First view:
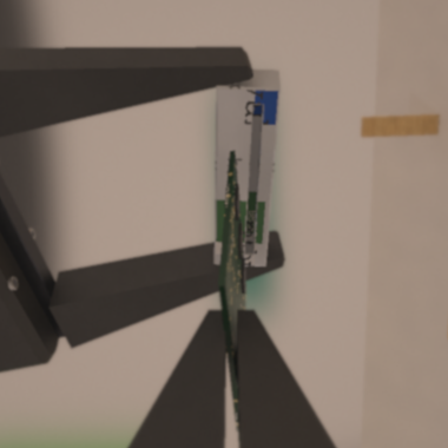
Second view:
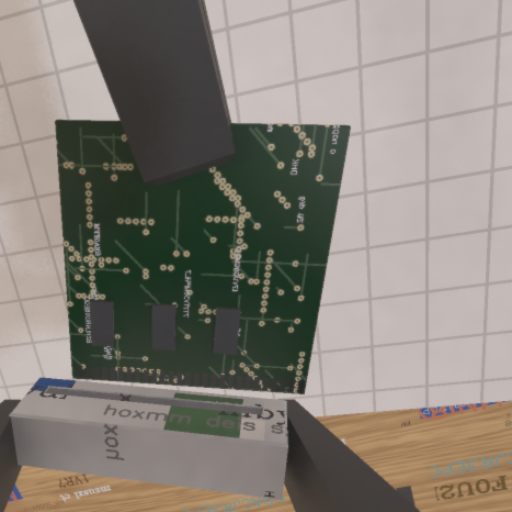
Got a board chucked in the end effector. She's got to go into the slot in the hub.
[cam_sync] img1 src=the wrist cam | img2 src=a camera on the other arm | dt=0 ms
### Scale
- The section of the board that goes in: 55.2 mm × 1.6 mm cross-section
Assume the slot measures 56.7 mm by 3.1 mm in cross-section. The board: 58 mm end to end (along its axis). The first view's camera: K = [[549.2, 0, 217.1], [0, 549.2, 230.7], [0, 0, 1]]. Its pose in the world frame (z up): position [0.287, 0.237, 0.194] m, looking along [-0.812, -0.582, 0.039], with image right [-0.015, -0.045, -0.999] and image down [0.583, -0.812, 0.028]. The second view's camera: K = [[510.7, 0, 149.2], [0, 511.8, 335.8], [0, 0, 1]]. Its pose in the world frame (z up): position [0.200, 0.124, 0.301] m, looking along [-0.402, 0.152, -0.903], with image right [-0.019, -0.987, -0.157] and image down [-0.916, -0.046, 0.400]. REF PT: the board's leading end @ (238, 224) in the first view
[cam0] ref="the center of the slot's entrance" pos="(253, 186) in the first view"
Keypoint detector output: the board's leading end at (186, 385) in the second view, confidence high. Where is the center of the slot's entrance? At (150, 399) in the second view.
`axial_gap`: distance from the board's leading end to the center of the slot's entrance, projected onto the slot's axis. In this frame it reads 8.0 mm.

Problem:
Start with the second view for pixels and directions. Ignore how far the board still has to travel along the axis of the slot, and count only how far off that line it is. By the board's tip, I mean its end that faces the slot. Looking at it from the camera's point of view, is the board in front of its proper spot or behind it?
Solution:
front
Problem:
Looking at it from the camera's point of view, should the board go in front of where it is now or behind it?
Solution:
behind
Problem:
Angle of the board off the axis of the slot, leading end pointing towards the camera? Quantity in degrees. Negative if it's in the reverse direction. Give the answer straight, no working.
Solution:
-1
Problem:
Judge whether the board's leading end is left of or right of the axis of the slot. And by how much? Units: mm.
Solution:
right, 9 mm
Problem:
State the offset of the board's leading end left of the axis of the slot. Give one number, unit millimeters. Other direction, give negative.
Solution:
-9
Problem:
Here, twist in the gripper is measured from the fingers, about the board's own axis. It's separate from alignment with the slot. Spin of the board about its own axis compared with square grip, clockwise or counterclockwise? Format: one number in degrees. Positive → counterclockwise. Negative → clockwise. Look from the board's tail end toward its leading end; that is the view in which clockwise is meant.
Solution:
+4
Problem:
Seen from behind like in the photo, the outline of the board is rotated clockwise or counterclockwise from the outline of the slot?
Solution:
counterclockwise
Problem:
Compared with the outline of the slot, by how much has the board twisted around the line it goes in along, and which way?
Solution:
Anticlockwise, 6°.
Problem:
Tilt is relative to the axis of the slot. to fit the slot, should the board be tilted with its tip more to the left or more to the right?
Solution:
right
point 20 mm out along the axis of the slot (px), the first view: (252, 221)
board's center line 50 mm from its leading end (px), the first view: (232, 342)
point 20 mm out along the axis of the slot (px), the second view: (148, 329)
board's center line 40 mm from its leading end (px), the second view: (194, 218)
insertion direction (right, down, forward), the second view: [0.03, 0.90, 0.44]
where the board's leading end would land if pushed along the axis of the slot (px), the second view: (185, 412)
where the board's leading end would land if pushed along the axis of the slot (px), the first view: (239, 210)
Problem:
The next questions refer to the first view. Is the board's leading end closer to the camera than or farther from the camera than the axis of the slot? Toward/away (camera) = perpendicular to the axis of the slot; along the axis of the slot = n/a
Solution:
farther
